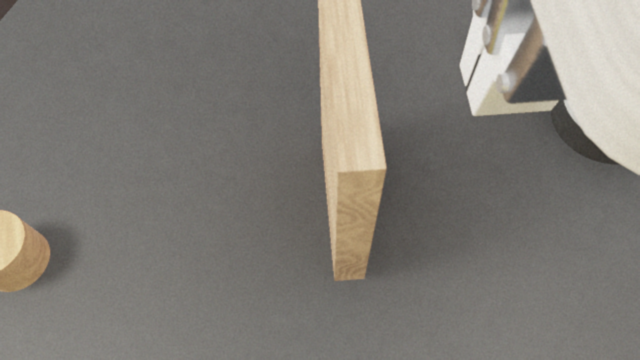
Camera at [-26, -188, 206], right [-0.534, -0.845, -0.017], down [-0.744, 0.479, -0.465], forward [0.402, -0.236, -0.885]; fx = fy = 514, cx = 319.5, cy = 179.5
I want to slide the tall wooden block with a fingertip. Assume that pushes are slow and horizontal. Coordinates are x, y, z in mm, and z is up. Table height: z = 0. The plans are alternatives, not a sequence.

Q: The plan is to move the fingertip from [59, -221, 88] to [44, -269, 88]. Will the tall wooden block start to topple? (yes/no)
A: yes

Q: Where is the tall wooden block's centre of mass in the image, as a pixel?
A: [344, 151]

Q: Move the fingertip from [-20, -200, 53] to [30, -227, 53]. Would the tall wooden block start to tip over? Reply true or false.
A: false

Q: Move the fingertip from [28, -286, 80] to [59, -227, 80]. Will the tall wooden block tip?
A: Yes.

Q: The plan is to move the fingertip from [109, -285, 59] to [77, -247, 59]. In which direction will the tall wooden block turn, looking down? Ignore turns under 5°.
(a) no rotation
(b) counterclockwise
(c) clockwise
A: b
